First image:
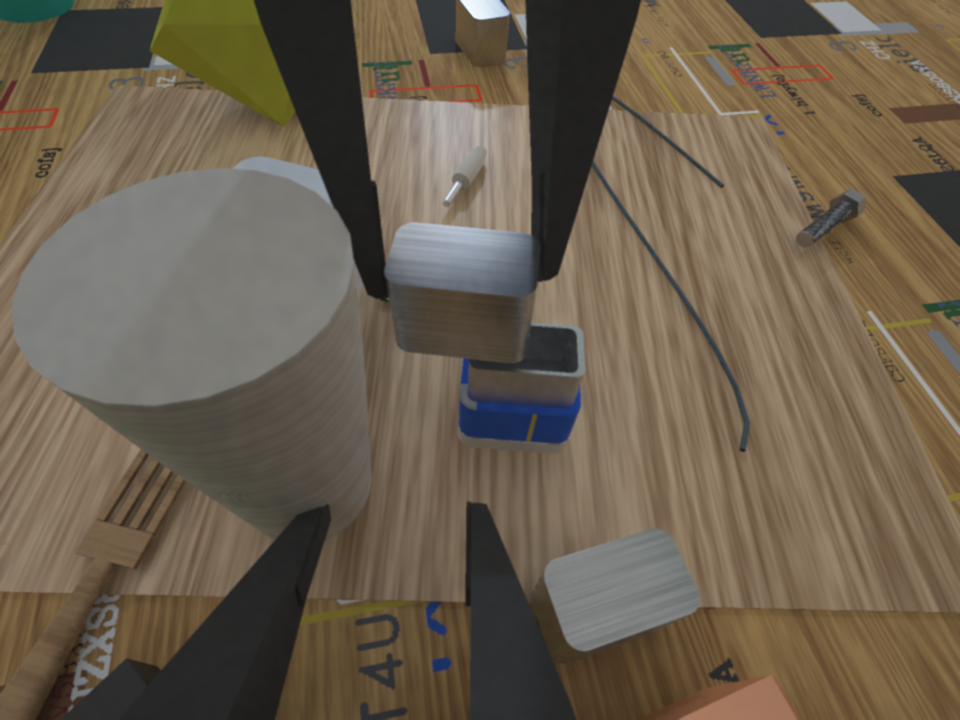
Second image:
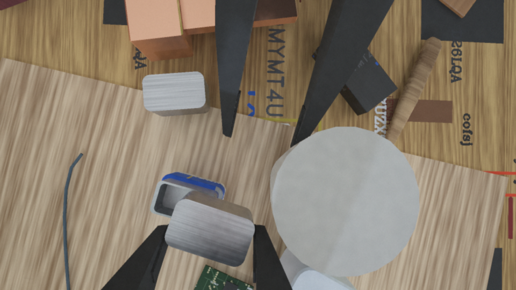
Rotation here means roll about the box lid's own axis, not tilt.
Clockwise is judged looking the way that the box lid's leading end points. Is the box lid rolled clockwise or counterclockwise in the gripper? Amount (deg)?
19° clockwise
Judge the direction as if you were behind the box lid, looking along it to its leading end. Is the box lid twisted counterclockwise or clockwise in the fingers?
clockwise
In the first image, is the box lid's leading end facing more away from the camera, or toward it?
away
